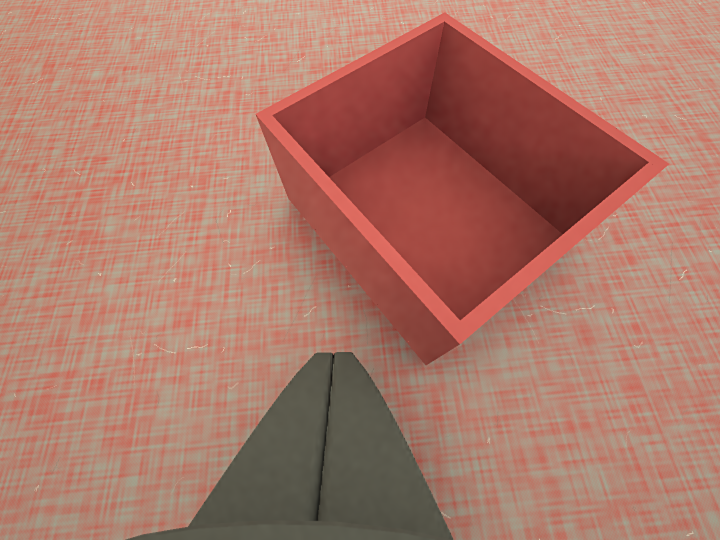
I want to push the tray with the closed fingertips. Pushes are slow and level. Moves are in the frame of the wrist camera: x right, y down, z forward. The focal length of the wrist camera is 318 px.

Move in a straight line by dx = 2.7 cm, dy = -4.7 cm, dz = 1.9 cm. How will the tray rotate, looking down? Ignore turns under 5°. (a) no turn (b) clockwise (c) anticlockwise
a

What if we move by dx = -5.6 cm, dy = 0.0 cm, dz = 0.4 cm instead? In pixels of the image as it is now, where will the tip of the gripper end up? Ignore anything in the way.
(165, 358)

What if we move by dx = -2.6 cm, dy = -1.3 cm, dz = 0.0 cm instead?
(252, 322)

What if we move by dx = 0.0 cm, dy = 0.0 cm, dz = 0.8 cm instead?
(336, 355)

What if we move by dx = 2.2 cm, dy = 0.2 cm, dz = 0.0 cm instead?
(403, 367)

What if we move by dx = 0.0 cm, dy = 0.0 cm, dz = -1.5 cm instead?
(330, 378)

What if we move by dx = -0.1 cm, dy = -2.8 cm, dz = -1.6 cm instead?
(327, 273)
